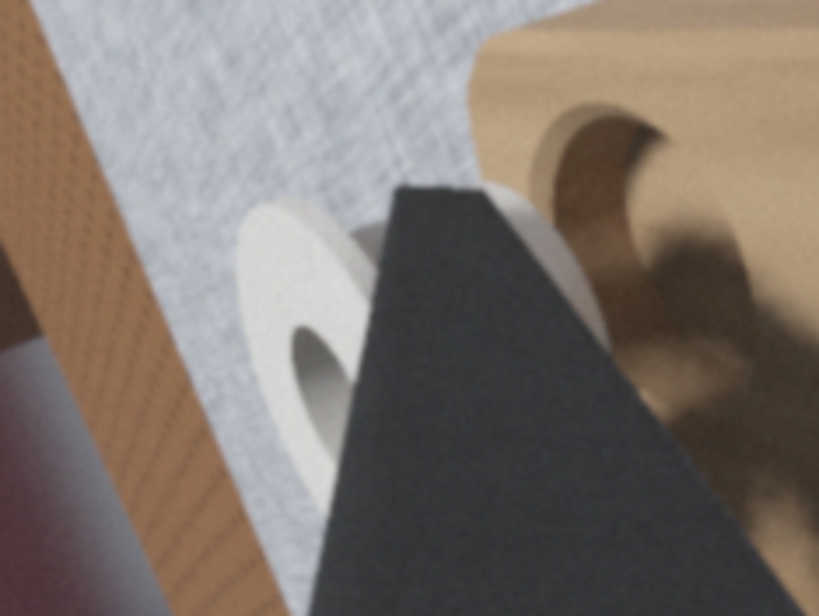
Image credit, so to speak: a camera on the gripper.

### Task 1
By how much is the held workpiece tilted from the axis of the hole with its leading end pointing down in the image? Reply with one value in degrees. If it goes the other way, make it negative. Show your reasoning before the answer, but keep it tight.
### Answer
Leading end at (521, 323)
10 mm back along its center line: (423, 365)
If it were straight, that would be at (423, 365)
The difference has a component of 0.0 px up in the image
At about 11.87 px/mm, that's 0.0 / 11.87 = 0.0 mm
Its back end leans asin(0.0 / 10) = 0° that way
Final answer: 0

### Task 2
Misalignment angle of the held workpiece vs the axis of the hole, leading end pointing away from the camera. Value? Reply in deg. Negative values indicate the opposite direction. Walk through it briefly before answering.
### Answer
If it were straight, the held workpiece would be seen about 62° from end-on
It's seen about 62° from end-on
Its back end leans 62 - 62 = 0°
Final answer: 0
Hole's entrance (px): (630, 273)
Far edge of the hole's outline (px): (559, 304)
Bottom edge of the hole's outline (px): (693, 416)
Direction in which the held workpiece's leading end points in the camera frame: [0.87, -0.37, 0.32]
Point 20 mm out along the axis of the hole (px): (440, 355)
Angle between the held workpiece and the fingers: 61 deg

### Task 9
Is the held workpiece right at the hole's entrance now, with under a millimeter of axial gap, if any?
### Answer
No
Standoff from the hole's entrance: 11.3 mm
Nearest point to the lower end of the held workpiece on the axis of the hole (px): (525, 318)
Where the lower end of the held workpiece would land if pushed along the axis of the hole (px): (625, 278)
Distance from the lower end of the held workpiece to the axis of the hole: 1.1 mm
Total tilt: 0 deg
